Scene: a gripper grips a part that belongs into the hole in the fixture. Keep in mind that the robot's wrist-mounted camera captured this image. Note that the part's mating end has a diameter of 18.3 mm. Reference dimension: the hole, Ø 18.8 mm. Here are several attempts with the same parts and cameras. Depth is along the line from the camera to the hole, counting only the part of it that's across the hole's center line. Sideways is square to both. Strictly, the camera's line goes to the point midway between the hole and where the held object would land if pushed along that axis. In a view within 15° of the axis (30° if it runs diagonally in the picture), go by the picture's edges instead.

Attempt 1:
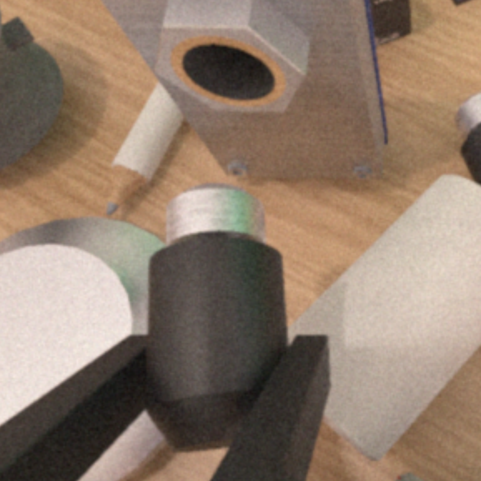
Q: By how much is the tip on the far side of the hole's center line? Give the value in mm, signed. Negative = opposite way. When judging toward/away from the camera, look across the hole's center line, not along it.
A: +5.0
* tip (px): [216, 198]
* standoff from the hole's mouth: 26.4 mm

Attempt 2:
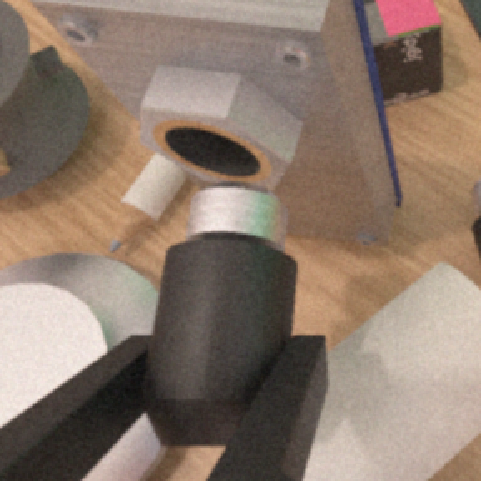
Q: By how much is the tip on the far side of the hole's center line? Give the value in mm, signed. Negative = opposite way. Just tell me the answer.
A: +0.5
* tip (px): [242, 195]
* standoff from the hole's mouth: 6.3 mm

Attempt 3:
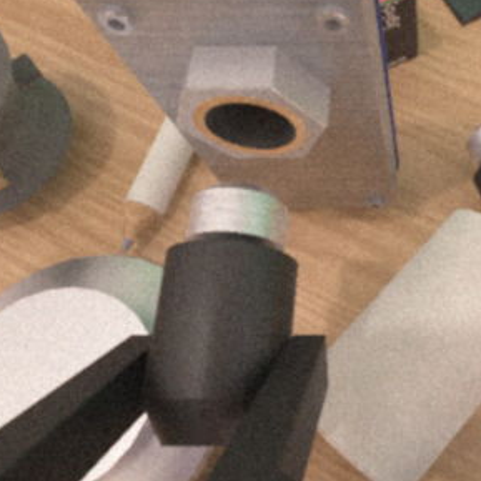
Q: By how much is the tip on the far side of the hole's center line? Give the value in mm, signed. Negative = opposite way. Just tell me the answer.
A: -0.2
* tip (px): [242, 195]
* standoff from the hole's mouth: 15.8 mm

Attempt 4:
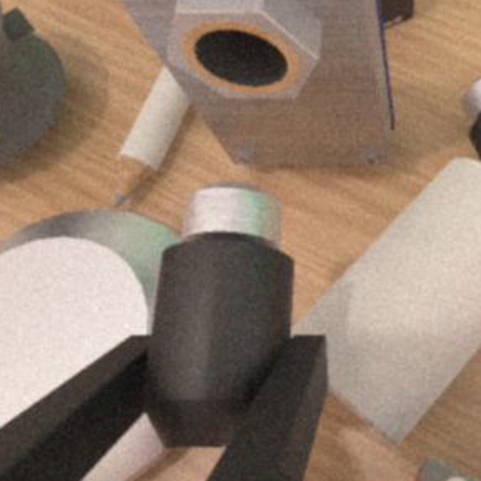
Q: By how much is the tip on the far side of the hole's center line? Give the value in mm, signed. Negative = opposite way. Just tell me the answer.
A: +5.3
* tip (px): [236, 195]
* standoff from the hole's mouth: 28.2 mm

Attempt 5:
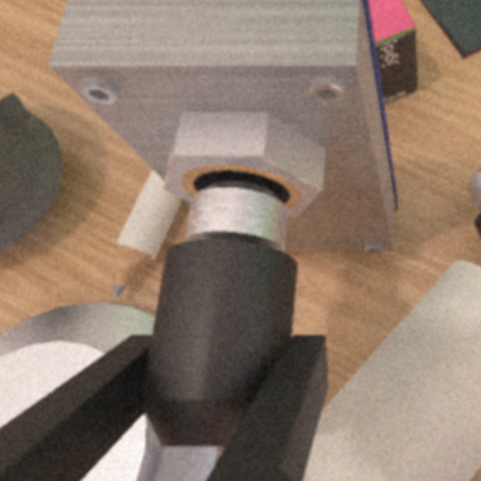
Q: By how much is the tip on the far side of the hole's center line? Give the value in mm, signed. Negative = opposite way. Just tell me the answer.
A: 0.0
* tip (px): [242, 195]
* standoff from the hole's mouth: 0.9 mm

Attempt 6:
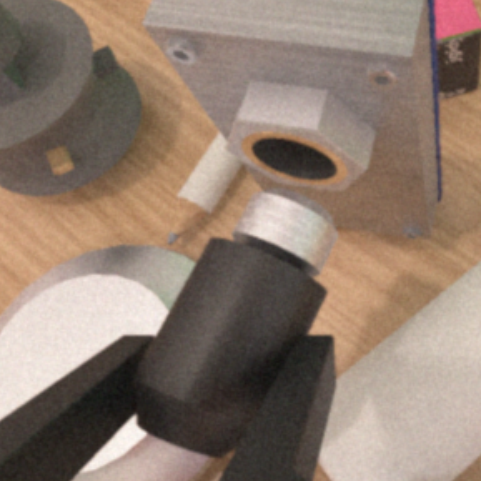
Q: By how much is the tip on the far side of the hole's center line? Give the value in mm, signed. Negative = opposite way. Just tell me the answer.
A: -7.9
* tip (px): [301, 205]
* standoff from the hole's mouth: 12.5 mm

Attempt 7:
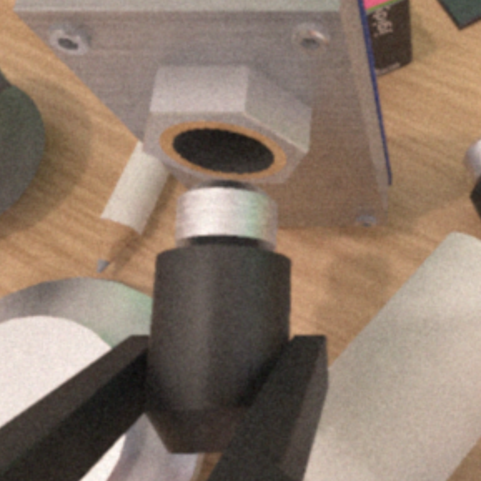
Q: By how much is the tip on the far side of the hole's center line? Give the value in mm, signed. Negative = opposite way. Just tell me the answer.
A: +3.8
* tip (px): [229, 191]
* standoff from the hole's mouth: 6.2 mm

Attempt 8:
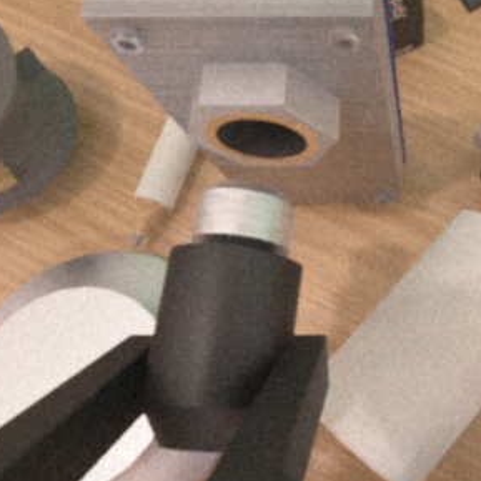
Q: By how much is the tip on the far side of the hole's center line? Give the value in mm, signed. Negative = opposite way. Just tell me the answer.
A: -4.4
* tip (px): [250, 192]
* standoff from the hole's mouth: 13.6 mm
